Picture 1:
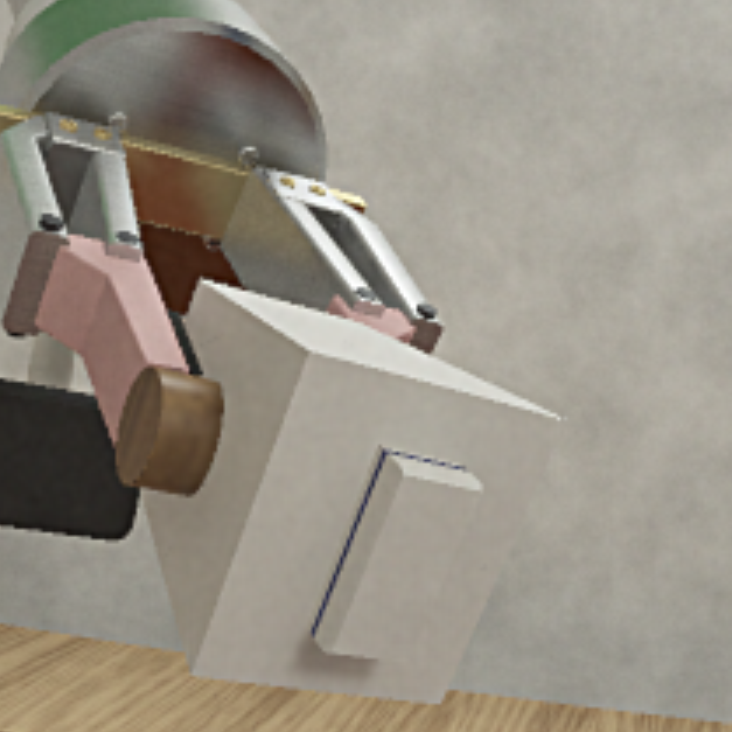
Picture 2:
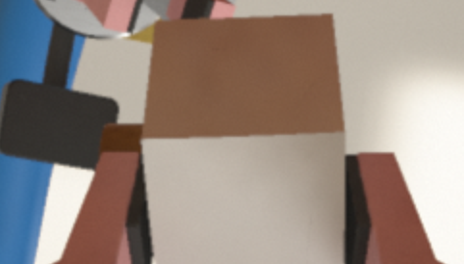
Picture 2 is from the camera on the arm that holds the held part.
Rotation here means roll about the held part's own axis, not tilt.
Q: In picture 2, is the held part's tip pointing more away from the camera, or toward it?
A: away
